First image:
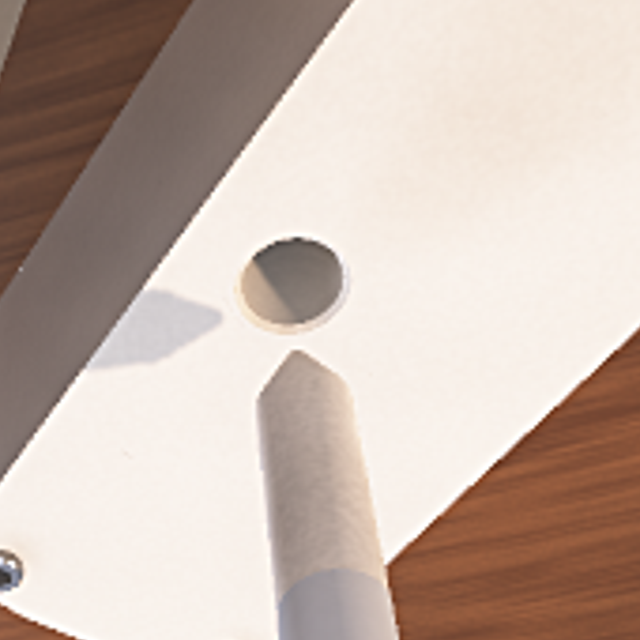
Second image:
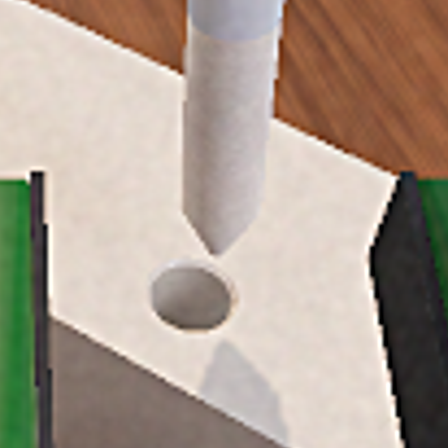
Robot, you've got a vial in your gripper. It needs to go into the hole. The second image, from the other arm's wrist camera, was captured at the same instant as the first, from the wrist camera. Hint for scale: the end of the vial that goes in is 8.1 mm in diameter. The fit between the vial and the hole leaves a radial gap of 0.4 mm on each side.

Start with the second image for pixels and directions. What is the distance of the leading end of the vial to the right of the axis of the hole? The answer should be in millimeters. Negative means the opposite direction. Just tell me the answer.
1.4
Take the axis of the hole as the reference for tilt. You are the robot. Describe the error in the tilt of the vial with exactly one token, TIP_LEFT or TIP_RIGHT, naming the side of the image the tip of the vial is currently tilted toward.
TIP_RIGHT
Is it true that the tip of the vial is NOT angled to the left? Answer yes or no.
yes
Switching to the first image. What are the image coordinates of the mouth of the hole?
(292, 286)
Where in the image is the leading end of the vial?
(297, 360)
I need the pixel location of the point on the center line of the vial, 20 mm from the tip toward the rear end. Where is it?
(318, 505)
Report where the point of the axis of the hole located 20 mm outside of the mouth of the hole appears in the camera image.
(309, 442)
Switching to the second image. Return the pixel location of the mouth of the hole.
(191, 294)
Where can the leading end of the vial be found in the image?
(217, 248)
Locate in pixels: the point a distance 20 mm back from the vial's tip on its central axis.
(227, 111)
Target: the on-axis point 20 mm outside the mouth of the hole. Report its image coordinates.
(221, 169)
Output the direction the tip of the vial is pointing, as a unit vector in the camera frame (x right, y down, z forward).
[0.07, 0.66, 0.75]
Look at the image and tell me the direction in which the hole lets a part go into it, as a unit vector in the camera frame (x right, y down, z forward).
[-0.04, 0.66, 0.75]
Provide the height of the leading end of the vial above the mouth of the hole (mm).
8.0
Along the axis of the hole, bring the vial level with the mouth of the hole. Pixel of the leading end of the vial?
(205, 295)
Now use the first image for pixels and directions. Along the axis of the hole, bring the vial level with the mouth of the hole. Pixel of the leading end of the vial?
(290, 301)
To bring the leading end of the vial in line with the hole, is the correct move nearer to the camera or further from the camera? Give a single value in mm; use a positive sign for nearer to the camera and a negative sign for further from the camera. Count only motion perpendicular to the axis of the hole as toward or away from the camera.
1.4
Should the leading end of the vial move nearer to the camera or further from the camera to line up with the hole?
Nearer
